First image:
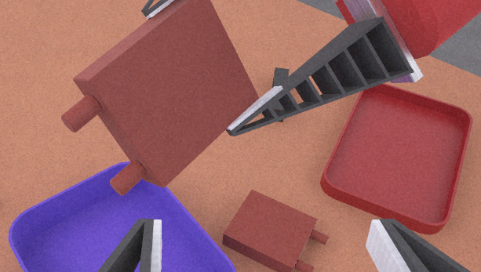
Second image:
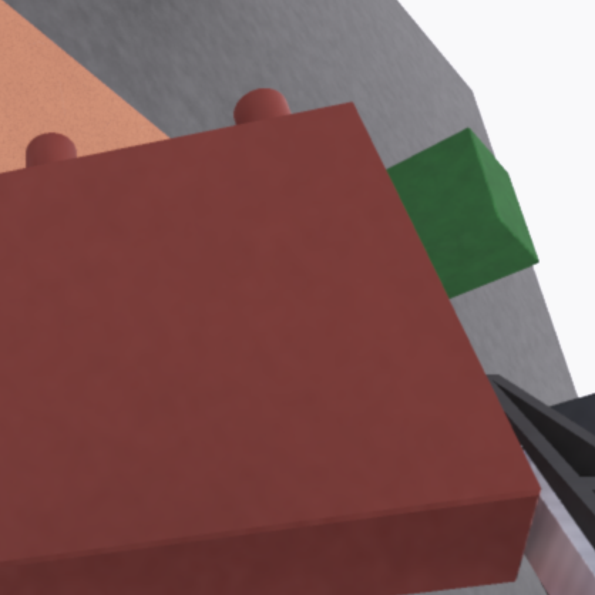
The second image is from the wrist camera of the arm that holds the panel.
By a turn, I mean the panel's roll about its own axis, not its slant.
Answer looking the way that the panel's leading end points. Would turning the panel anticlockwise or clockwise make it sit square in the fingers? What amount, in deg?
13 degrees clockwise
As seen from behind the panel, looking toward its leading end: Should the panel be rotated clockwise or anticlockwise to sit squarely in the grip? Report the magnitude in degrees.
13 degrees clockwise
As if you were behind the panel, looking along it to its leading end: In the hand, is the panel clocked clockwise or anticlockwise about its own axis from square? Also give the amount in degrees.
13 degrees anticlockwise
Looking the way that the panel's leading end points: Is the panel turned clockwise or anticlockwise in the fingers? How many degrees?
13 degrees anticlockwise
